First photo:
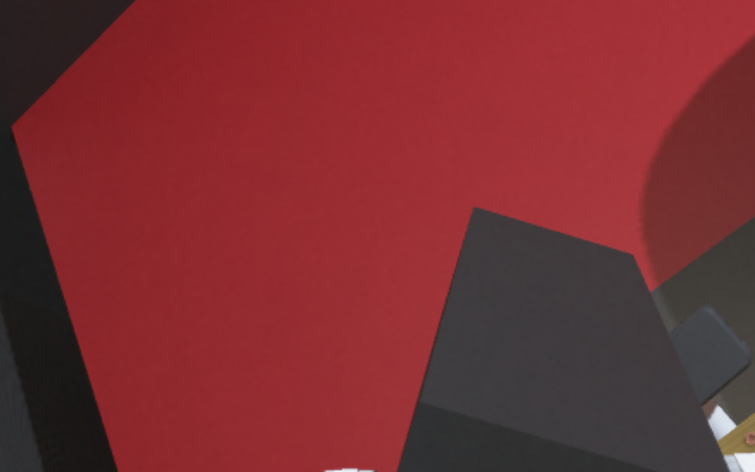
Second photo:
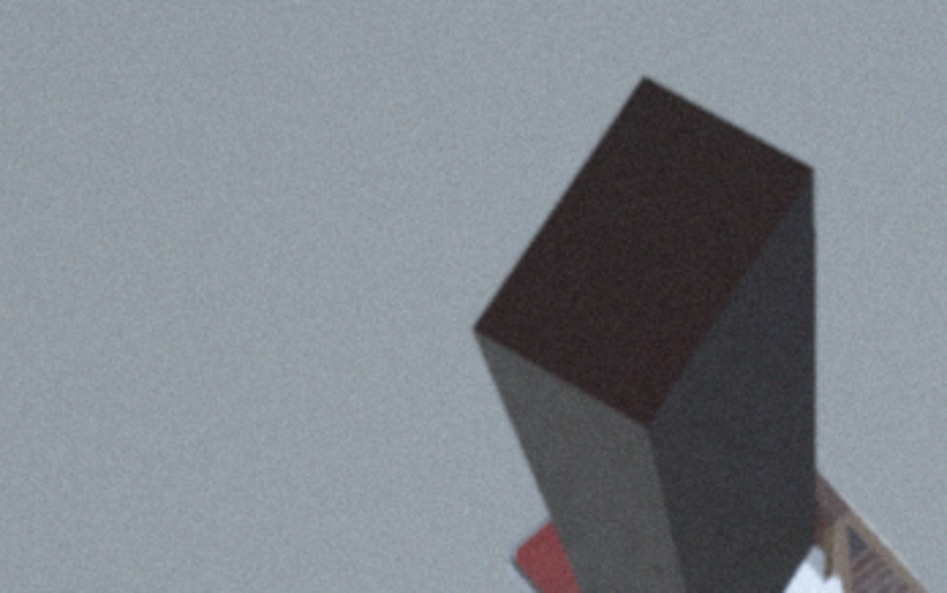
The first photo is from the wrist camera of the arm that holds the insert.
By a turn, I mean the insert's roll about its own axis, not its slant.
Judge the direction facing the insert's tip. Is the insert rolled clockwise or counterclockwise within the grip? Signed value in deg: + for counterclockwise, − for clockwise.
20

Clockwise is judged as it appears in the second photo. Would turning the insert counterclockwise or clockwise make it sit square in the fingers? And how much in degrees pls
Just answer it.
clockwise, 20 deg

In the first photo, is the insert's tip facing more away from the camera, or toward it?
away

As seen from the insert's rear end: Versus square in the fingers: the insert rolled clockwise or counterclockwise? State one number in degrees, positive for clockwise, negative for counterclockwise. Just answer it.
20

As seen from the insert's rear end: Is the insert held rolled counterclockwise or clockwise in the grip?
clockwise
